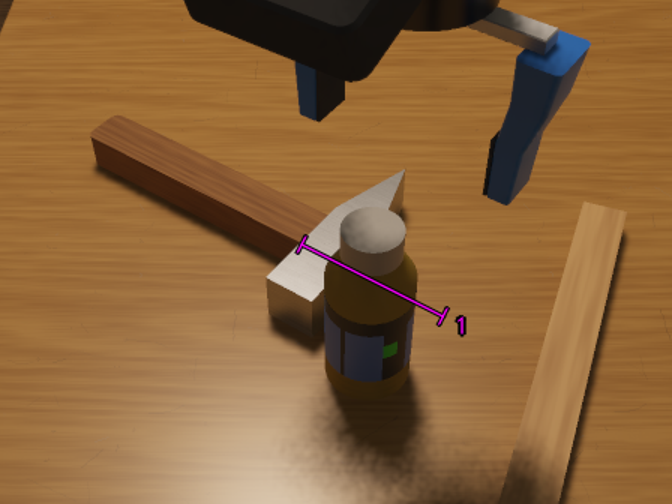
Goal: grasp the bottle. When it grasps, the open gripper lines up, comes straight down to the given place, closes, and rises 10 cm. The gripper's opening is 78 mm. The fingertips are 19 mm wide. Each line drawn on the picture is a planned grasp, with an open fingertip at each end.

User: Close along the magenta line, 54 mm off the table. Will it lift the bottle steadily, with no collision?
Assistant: Yes.
